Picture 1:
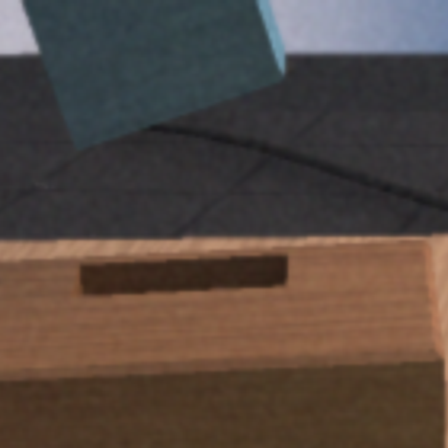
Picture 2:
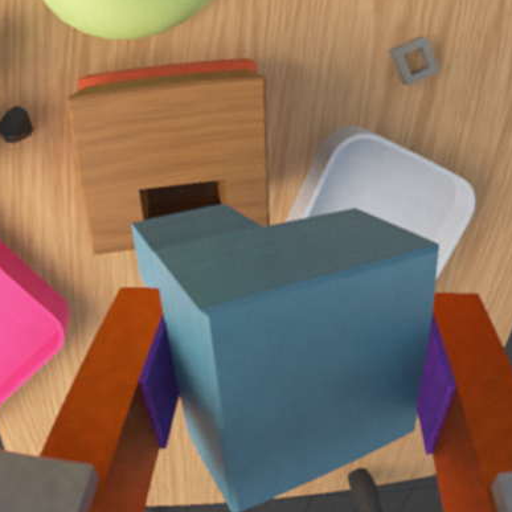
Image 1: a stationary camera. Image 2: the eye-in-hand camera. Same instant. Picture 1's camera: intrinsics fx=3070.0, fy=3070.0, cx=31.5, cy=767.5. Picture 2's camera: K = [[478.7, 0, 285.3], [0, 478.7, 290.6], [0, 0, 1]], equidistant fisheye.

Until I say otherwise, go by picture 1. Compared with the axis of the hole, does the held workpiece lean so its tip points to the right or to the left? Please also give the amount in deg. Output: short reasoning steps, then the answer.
Tip at (181, 97)
10 mm back along its center line: (160, 38)
If it were straight, that would be at (177, 33)
The difference has a component of 17.8 px to the left
At about 6.4 px/mm, that's 17.8 / 6.4 = 2.8 mm
Its rear end leans asin(2.8 / 10) = 16° that way, so its tip points to the right
=> 16° right
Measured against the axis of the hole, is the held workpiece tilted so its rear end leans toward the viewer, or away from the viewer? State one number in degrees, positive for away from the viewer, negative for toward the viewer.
-4
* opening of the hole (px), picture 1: (180, 275)
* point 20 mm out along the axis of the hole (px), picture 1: (173, 152)
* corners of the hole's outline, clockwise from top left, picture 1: (79, 264), (288, 253), (286, 286), (70, 297)
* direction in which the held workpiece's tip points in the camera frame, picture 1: [0.35, 0.83, 0.43]
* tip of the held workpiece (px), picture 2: (182, 239)
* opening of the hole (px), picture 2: (184, 207)
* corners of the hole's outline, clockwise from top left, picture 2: (138, 189), (225, 179), (228, 225), (145, 235)
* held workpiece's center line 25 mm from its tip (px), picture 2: (206, 263)
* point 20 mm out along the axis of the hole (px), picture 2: (186, 226)
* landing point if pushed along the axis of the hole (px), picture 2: (180, 211)
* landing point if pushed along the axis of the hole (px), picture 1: (191, 272)
